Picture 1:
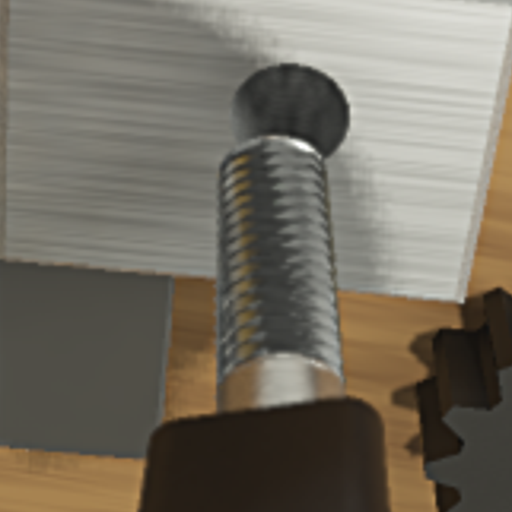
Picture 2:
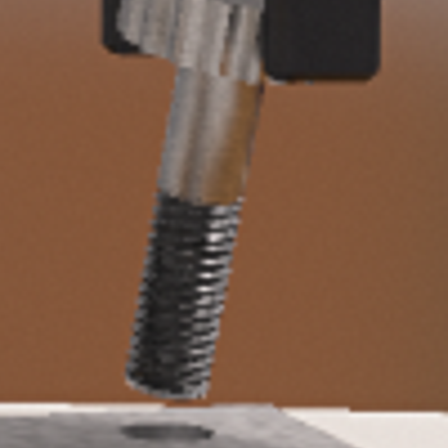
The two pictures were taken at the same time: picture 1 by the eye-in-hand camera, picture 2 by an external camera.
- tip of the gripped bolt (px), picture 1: (272, 174)
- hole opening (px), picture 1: (289, 117)
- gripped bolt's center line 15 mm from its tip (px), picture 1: (276, 280)
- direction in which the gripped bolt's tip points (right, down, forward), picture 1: [-0.05, -0.66, 0.75]
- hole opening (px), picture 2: (167, 432)
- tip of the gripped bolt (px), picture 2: (165, 384)
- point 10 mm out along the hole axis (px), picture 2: (167, 362)
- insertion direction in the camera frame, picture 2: [-0.07, 0.96, 0.27]
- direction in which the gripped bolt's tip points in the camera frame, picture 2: [-0.26, 0.88, 0.40]
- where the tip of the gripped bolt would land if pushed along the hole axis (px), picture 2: (164, 436)
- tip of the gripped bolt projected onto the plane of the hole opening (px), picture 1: (273, 140)
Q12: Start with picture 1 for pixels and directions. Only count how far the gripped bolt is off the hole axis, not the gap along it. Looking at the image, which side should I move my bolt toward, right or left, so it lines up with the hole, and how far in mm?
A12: Right, 2 mm
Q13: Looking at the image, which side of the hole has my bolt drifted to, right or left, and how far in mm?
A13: Left, 2 mm
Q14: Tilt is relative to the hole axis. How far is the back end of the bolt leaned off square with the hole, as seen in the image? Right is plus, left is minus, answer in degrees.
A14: 3°
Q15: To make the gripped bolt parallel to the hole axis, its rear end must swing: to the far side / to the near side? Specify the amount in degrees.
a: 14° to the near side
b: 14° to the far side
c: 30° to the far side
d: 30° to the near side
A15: a
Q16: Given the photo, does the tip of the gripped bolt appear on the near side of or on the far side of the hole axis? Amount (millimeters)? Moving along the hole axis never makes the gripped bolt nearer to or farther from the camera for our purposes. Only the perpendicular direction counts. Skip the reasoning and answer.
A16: 3 mm to the far side
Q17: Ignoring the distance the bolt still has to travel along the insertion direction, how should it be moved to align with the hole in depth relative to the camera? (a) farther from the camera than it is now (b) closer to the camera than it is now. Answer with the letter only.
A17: b
